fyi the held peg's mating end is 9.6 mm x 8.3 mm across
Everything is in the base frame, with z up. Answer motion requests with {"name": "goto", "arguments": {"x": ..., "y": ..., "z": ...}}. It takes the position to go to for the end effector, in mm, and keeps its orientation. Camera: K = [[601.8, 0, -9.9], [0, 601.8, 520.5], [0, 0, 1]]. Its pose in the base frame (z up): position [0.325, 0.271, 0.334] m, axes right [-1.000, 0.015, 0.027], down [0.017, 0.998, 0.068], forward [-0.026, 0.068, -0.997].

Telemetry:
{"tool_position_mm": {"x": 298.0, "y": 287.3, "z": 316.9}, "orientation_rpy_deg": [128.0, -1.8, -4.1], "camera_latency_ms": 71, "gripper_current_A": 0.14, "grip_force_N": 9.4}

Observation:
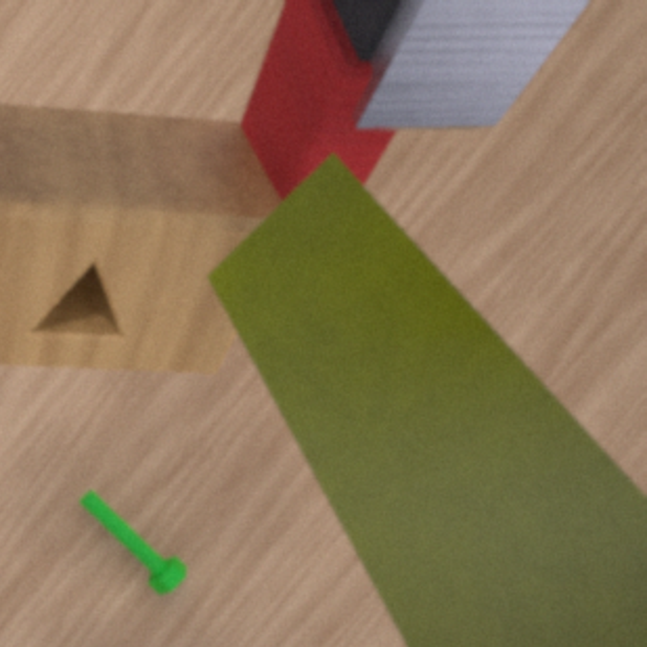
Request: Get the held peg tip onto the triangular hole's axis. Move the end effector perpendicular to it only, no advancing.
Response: {"name": "goto", "arguments": {"x": 305.7, "y": 302.5, "z": 297.5}}
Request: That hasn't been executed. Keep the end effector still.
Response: {"name": "goto", "arguments": {"x": 298.0, "y": 287.3, "z": 316.9}}
